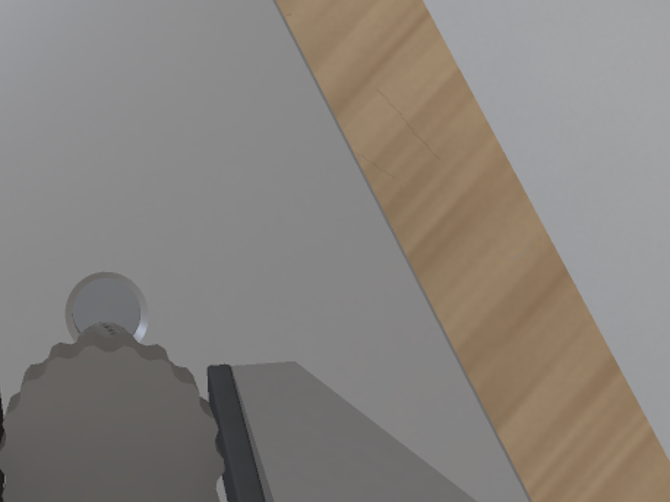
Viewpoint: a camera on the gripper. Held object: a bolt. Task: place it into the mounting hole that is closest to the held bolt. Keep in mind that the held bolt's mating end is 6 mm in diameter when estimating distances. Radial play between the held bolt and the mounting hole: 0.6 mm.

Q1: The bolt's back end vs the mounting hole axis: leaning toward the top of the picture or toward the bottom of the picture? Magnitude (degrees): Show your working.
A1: Tip at (105, 354)
20 mm back along its center line: (108, 418)
If it were straight, that would be at (112, 418)
The difference has a component of 0.3 px toward the bottom of the picture
At about 14.44 px/mm, that's 0.3 / 14.44 = 0.0 mm
Its back end leans asin(0.0 / 20) = 0° that way
=> 0 degrees
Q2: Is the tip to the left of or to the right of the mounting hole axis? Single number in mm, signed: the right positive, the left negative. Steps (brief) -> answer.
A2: Tip at (105, 354), mounting hole at (106, 314)
Gap along the axis ≈ 13.8 mm
Pushed straight in, it lands at (102, 324)
Its miss has a component of 4.7 px to the left
Scale that way ≈ 9.44 px/mm
Offset = 4.7 / 9.44 = 0.5 mm
=> -0.5
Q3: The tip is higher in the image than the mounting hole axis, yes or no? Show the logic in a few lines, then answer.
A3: Tip at (105, 354), mounting hole at (106, 314)
Gap along the axis ≈ 13.8 mm
Pushed straight in, it lands at (102, 324)
Its miss has a component of 9.5 px toward the bottom of the picture
Scale that way ≈ 9.76 px/mm
Offset = 9.5 / 9.76 = 1.0 mm
=> No
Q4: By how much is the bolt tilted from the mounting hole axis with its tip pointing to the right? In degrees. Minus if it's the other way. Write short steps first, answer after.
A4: Tip at (105, 354)
20 mm back along its center line: (108, 418)
If it were straight, that would be at (112, 418)
The difference has a component of 4.5 px to the left
At about 13.79 px/mm, that's 4.5 / 13.79 = 0.3 mm
Its back end leans asin(0.3 / 20) = 1° that way, so its tip points to the right
=> 1
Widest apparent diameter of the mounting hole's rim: 71 px
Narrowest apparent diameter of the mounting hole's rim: 68 px
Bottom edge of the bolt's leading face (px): (105, 387)
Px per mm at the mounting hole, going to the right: 9.4
